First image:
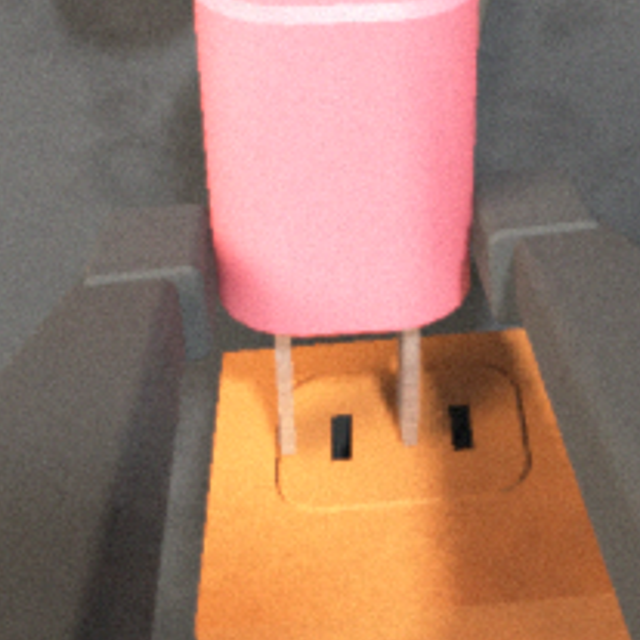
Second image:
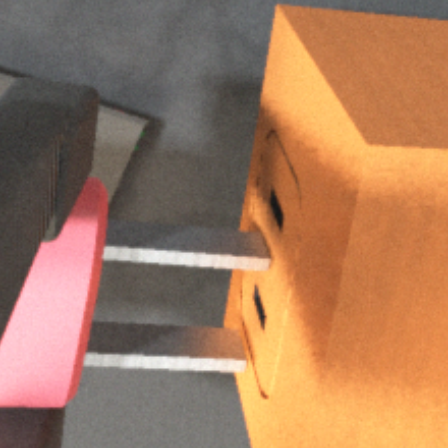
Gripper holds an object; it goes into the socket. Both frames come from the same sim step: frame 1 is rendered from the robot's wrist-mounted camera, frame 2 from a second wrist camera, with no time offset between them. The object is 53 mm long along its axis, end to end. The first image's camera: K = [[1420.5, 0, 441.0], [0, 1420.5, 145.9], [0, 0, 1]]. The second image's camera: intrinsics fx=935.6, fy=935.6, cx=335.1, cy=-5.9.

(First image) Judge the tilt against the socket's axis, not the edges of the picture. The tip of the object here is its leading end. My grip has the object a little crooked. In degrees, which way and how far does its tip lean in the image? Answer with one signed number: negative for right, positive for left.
4°
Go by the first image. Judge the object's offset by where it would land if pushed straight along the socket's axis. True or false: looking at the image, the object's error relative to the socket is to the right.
False
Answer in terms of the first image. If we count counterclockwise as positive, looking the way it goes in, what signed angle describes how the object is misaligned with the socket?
3°
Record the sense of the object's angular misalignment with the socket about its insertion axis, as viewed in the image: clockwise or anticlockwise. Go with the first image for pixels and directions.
anticlockwise
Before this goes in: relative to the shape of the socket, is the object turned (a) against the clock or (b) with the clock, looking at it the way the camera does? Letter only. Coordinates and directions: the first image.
a
